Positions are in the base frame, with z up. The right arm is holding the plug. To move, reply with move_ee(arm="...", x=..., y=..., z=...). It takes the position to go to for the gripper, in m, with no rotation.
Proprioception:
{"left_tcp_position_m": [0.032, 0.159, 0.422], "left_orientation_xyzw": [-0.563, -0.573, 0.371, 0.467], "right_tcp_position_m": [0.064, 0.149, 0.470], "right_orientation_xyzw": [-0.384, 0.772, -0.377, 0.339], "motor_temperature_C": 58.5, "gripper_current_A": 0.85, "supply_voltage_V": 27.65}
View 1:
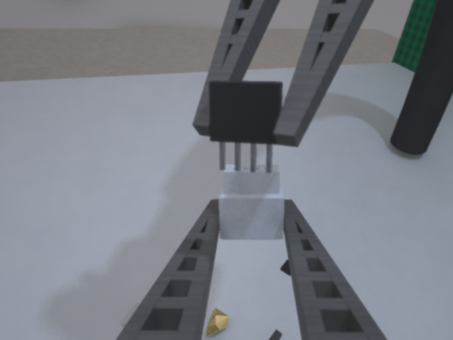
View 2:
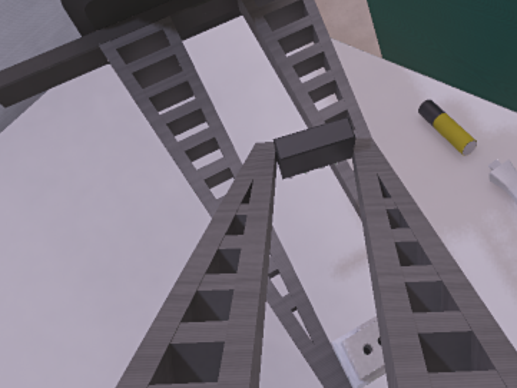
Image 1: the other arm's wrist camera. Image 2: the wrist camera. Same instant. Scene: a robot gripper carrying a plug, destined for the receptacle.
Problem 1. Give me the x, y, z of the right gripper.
[0.064, 0.149, 0.470]
